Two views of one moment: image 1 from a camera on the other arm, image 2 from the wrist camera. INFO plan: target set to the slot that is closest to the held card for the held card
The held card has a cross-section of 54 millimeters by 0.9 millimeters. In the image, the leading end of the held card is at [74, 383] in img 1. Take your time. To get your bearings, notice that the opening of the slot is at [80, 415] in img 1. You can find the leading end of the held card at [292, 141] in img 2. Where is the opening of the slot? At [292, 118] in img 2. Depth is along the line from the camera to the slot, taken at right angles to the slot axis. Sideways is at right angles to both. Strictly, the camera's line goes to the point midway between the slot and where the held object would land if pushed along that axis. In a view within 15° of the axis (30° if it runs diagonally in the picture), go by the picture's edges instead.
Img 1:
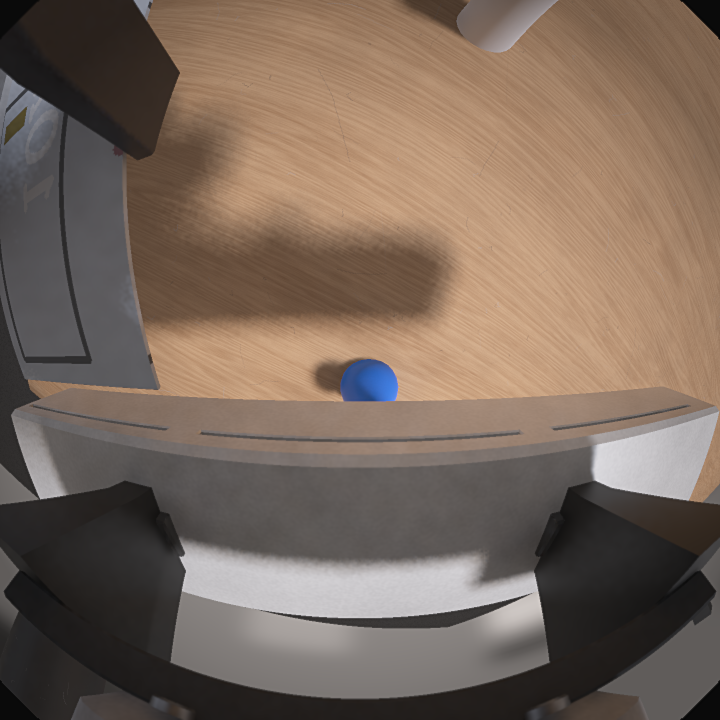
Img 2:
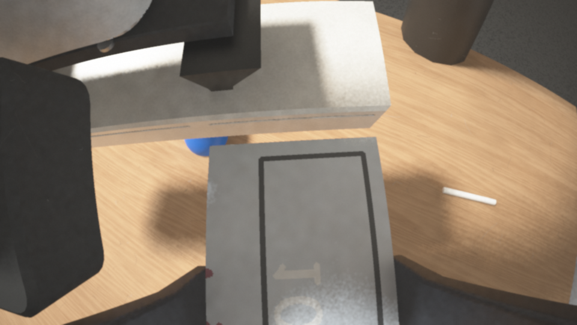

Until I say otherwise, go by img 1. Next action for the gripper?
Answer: Swing the held card's rear end 12 degrees to the right and 9 degrees further from the camera, pivoting on its tip. Then push it straight in.
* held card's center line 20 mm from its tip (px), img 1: [47, 293]
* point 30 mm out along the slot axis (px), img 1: [65, 277]
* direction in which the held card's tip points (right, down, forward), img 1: [0.00, 0.90, 0.43]
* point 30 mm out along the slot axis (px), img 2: [297, 213]
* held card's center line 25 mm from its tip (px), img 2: [297, 218]
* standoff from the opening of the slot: 7.3 mm
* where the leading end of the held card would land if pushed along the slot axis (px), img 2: [291, 118]
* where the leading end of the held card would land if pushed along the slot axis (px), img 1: [80, 415]
